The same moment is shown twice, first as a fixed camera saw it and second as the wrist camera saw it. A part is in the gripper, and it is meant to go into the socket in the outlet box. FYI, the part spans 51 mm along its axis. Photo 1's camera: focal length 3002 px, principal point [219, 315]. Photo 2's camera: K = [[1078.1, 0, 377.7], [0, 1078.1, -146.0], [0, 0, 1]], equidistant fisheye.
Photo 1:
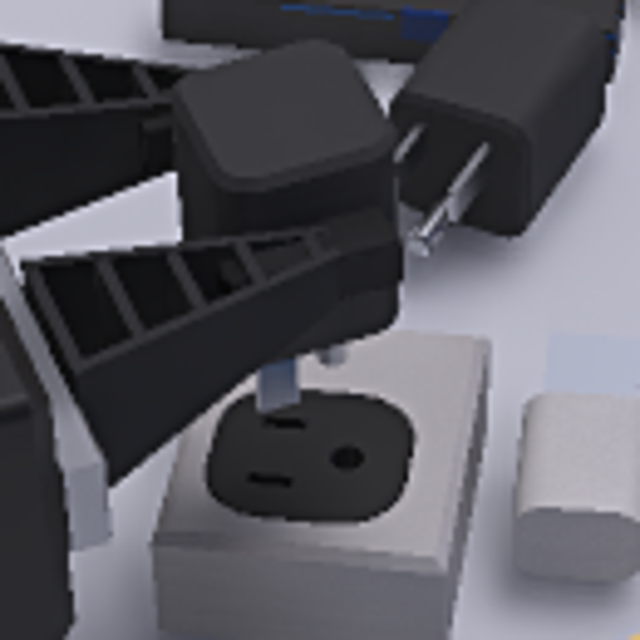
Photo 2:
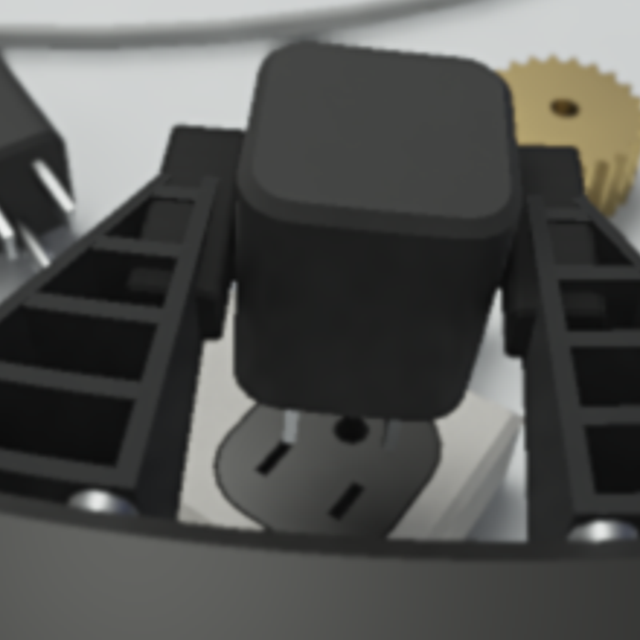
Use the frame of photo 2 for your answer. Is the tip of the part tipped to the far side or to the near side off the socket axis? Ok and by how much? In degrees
Far side, 1 deg

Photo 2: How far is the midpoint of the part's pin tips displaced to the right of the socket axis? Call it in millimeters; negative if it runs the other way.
1.1

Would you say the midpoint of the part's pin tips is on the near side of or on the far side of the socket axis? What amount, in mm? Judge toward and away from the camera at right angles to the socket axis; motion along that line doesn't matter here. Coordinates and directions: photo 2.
Near side, 2.1 mm

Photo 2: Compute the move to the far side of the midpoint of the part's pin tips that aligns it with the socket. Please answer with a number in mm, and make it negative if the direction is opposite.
2.1

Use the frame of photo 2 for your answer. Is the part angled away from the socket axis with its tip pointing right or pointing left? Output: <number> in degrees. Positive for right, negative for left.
-2

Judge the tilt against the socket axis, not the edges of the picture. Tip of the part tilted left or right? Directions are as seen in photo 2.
Left

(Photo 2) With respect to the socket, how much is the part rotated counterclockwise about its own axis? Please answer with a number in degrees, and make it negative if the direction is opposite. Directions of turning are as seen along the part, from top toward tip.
30

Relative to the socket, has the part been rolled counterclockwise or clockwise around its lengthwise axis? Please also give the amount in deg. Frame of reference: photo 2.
Counterclockwise, 30 deg
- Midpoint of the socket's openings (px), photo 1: [310, 454]
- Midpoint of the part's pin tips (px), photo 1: [295, 368]
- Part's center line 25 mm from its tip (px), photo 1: [289, 246]
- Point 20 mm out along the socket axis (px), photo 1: [305, 359]
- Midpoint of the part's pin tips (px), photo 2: [342, 396]
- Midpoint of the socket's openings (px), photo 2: [329, 456]
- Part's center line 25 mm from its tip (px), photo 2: [360, 284]
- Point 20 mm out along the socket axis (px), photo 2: [335, 383]
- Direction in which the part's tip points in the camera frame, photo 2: [-0.11, 0.87, 0.48]
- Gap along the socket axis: 19.9 mm
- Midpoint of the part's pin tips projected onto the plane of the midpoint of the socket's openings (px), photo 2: [336, 468]
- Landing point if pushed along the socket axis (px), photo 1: [300, 462]

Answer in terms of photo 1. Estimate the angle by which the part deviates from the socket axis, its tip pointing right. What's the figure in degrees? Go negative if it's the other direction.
0

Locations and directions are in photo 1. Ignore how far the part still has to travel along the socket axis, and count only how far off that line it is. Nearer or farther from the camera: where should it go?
farther
